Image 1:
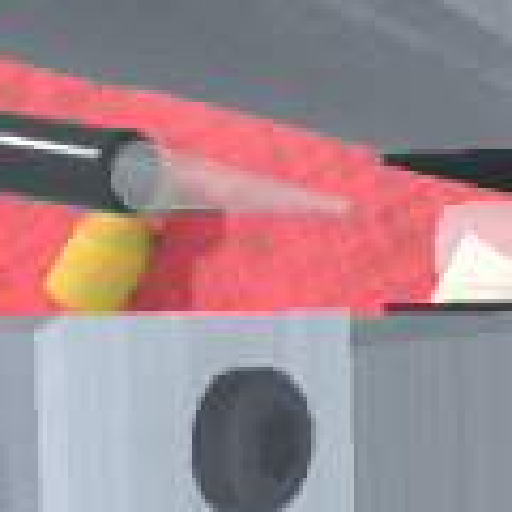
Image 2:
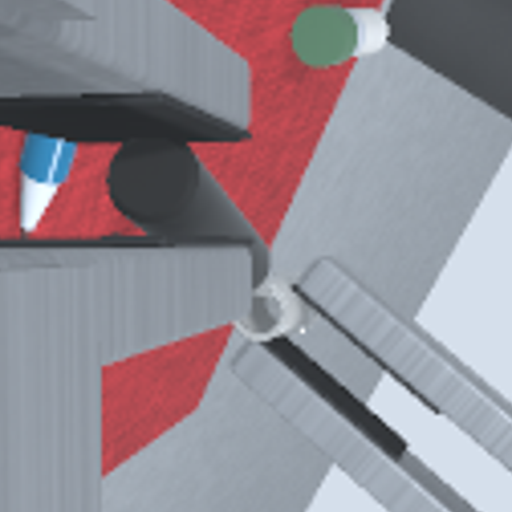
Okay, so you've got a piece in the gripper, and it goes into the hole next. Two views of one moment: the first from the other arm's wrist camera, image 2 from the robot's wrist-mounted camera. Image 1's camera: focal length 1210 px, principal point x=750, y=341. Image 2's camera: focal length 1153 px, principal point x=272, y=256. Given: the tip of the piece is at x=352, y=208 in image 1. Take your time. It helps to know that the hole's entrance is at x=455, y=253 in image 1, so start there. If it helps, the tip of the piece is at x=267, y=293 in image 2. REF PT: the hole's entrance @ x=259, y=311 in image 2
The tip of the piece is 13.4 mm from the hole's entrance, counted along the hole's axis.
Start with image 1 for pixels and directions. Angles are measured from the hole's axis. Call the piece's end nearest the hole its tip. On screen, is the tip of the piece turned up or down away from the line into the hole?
down
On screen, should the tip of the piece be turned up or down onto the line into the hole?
up
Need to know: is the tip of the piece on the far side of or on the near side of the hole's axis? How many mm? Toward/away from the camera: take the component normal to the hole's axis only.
0.0 mm
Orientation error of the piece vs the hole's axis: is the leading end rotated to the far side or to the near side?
Near side
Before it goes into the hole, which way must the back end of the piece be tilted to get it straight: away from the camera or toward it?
The back end must be tilted 7° toward the camera.
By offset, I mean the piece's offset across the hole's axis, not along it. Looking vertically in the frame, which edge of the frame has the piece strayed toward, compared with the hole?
The top edge
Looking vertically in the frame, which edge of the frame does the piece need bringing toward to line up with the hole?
The bottom edge
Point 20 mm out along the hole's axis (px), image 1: x=307, y=256
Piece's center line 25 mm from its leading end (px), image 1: x=187, y=182
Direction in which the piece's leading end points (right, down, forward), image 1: [0.96, 0.17, -0.24]
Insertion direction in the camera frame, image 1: [0.99, -0.01, -0.14]
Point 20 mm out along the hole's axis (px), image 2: x=240, y=317
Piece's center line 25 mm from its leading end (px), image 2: x=245, y=271
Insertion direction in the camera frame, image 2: [0.18, -0.01, 0.98]
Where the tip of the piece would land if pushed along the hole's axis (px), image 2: x=279, y=290
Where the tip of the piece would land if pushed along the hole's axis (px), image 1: x=452, y=205
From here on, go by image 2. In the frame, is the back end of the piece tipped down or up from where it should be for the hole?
up
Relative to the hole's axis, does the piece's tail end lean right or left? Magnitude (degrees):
Right, 1 degree
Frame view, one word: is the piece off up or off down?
up
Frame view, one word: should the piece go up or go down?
down
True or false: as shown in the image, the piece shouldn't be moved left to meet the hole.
False
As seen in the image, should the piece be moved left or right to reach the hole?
Left
